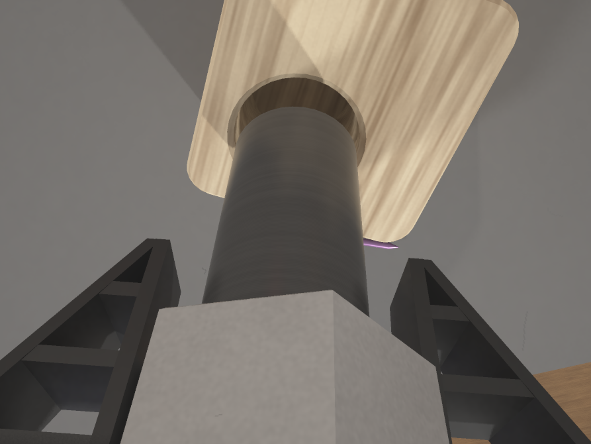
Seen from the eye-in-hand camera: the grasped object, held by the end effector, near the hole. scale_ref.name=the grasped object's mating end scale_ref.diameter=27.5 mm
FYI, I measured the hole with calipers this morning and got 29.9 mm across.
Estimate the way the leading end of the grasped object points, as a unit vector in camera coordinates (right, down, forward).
[0.03, -0.67, 0.75]
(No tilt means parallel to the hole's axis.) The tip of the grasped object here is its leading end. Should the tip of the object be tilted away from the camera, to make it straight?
Yes
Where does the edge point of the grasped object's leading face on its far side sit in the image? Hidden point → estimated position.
[292, 192]
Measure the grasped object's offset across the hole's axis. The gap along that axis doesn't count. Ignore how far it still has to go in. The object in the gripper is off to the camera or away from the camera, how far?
Away from the camera, 1.2 mm.
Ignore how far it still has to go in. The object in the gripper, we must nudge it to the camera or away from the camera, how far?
To the camera, 1.2 mm.
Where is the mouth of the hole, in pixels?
[296, 140]
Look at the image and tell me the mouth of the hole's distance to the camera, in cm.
12.0 cm
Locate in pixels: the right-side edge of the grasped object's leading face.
[346, 157]
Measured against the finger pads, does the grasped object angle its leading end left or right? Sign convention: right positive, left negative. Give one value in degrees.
0
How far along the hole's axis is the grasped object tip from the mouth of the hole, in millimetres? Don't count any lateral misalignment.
4.2 mm
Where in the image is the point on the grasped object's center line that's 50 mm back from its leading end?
[283, 346]
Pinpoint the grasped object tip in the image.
[296, 153]
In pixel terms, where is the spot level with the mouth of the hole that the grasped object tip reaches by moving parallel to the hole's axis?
[296, 145]
